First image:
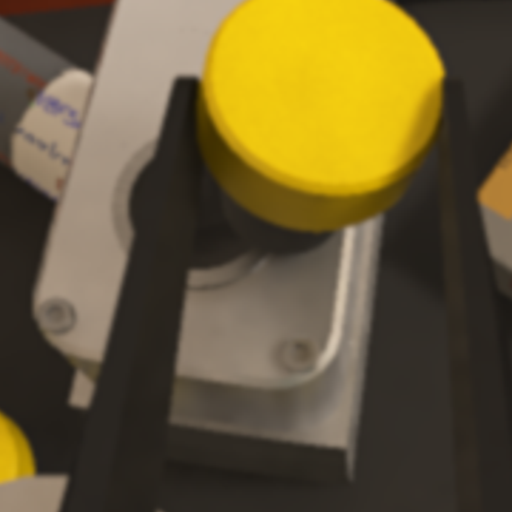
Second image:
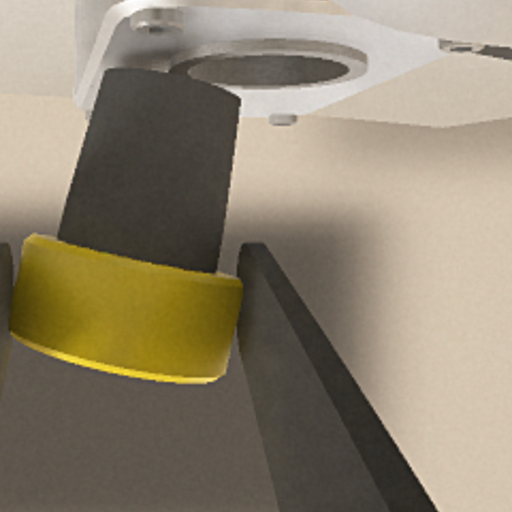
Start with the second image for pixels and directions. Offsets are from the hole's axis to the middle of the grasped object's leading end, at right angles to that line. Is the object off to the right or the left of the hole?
It's off to the left.
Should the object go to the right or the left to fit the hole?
It should go to the right.
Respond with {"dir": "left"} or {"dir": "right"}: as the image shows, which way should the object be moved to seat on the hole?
{"dir": "right"}
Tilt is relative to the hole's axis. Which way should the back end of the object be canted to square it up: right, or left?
It should be canted right.
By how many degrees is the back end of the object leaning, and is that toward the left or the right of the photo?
12°, toward the left.
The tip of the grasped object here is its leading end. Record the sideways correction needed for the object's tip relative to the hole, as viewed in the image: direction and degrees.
Left, 12°
